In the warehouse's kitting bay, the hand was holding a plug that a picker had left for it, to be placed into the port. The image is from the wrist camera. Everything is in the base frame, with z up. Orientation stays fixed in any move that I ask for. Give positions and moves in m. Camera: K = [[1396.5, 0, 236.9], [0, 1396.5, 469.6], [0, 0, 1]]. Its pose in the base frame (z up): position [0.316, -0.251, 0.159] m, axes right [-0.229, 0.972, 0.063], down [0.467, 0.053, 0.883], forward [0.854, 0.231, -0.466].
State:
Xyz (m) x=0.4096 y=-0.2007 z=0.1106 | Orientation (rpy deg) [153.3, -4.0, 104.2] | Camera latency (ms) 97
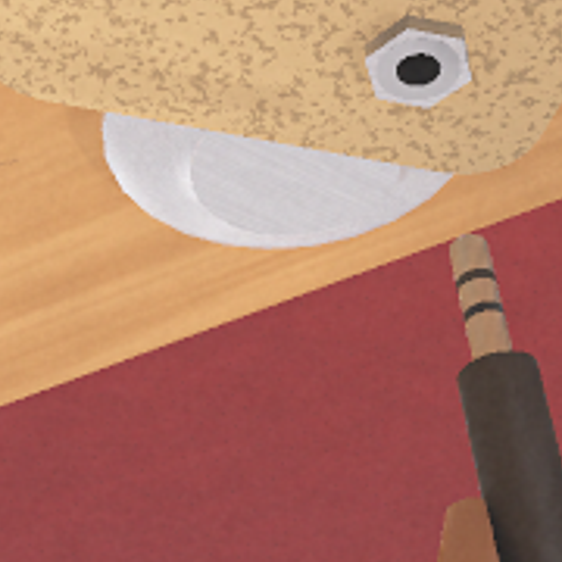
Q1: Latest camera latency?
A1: 97 ms

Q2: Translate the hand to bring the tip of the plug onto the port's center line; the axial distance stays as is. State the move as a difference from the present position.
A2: x=-0.0078 y=-0.0069 z=-0.0006
